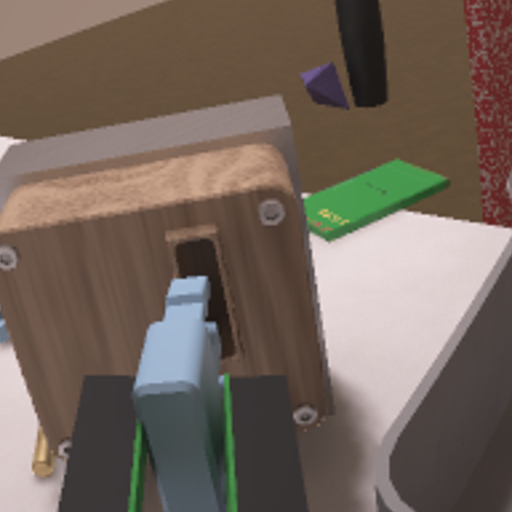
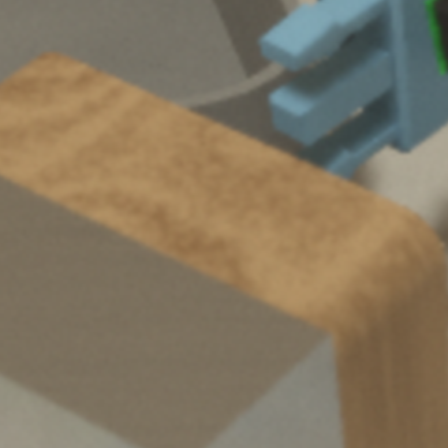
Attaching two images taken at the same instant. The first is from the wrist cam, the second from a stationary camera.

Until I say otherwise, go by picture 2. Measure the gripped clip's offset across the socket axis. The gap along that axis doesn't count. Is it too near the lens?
Yes
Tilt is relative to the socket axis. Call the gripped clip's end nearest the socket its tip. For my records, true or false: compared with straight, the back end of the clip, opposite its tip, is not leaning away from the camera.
True
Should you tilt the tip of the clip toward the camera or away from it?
toward
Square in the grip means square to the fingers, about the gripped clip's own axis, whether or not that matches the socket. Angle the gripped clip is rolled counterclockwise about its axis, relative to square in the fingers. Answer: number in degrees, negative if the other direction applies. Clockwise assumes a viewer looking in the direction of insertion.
10.4
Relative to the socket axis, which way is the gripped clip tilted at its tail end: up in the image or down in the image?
down
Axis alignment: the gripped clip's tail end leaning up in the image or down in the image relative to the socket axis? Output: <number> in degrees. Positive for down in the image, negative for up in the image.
3.0
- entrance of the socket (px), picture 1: [206, 302]
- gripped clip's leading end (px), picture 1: [201, 335]
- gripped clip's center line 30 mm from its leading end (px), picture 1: [187, 443]
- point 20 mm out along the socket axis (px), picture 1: [207, 358]
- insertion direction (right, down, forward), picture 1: [0.00, -0.28, 0.96]
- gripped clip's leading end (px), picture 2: [286, 122]
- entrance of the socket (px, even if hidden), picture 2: [200, 215]
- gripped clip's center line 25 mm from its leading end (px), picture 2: [408, 37]
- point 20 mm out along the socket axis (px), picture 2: [296, 138]
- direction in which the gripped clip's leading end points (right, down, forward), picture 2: [-0.61, 0.60, -0.52]
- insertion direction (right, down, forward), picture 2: [-0.55, 0.63, -0.55]
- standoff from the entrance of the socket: 18 mm
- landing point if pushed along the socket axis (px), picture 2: [199, 192]
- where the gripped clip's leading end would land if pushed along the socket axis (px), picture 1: [200, 286]
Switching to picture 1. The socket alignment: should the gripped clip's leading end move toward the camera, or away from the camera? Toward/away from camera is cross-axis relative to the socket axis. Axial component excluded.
away
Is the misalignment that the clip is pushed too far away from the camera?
No
